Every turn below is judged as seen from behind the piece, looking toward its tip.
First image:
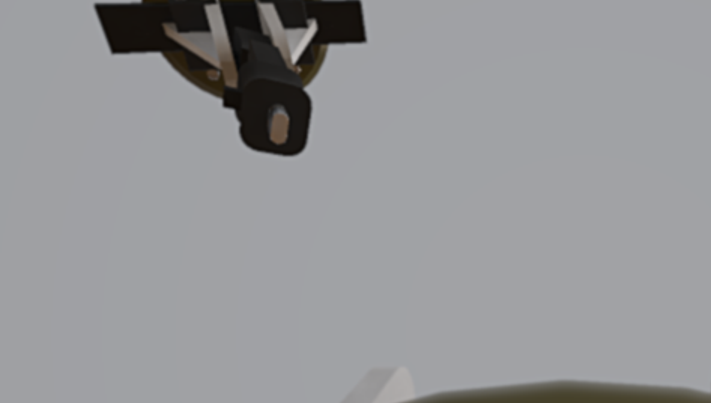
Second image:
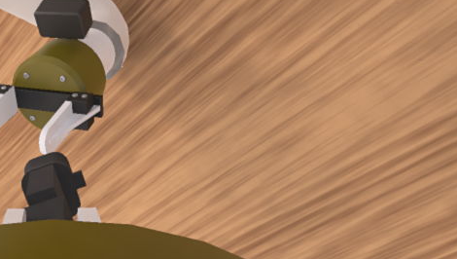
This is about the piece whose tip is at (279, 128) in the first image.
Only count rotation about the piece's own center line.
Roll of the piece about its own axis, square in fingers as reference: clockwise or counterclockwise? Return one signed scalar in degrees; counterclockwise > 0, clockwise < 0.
18
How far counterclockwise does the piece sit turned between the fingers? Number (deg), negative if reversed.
18
